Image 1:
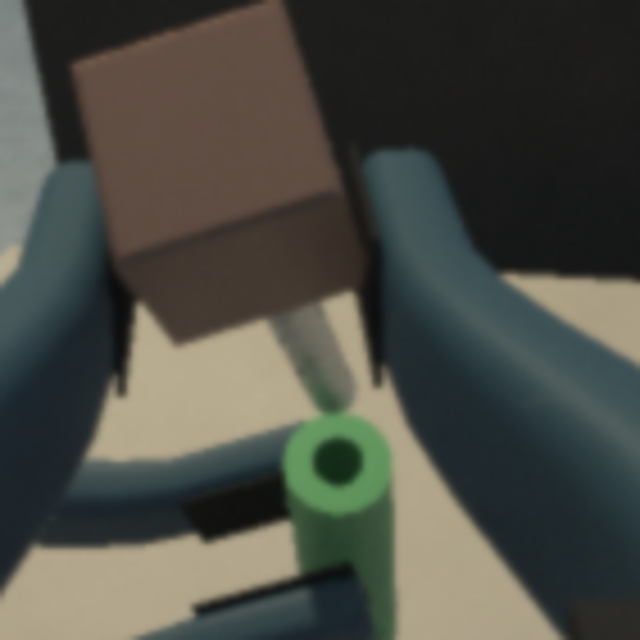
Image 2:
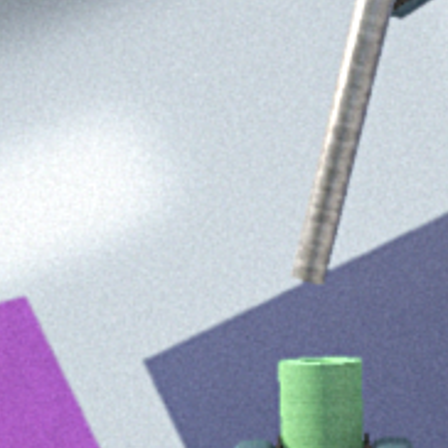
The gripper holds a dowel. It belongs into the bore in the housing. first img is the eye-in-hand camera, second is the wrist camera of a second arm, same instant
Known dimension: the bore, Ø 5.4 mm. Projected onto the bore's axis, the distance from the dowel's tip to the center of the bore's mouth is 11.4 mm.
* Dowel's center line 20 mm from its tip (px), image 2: [342, 135]
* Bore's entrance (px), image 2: [320, 360]
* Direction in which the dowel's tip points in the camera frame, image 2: [-0.23, 0.95, 0.20]
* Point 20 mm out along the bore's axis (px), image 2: [315, 216]
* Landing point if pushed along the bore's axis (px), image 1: [337, 449]
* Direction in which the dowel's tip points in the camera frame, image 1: [0.19, 0.50, 0.84]
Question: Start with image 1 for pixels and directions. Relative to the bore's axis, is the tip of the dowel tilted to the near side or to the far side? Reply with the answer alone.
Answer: Far side
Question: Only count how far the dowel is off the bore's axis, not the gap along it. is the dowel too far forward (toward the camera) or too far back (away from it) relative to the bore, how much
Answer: too far back, 1.4 mm
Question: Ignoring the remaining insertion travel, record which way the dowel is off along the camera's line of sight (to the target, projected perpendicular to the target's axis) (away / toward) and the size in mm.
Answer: Away, 1.4 mm
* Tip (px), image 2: [307, 279]
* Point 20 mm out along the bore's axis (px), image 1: [330, 353]
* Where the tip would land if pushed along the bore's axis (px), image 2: [310, 361]
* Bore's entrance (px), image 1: [338, 461]
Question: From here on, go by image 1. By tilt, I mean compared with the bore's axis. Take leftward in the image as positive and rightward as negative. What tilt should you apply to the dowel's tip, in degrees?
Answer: 6.4°
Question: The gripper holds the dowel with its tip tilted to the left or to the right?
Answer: The tip is tilted to the right.
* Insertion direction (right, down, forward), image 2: [0.03, 1.00, 0.05]
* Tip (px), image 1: [332, 389]
